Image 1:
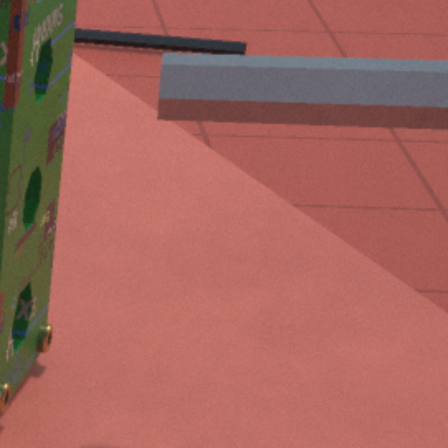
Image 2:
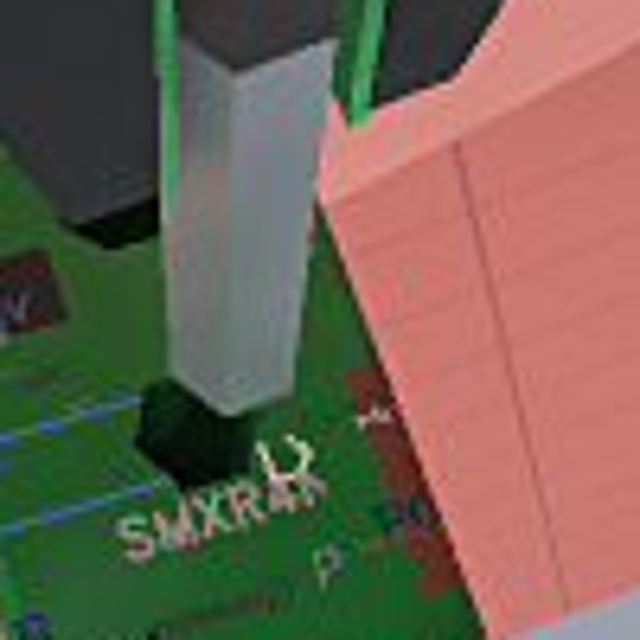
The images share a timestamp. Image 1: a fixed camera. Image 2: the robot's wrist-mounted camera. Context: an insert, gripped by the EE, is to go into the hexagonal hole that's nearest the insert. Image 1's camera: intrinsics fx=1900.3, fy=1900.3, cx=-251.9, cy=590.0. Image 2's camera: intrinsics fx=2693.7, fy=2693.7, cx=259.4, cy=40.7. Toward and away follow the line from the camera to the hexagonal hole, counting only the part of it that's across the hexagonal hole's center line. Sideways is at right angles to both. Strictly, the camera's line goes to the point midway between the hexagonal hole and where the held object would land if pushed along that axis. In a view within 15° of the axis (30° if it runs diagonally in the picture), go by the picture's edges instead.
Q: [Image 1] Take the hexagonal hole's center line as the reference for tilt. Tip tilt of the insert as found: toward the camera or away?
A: As found, the tip is tilted 9° toward the camera.

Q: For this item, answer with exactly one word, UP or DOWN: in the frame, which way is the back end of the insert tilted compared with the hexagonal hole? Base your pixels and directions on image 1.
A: UP

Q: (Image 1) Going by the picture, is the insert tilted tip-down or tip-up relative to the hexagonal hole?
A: tip-down
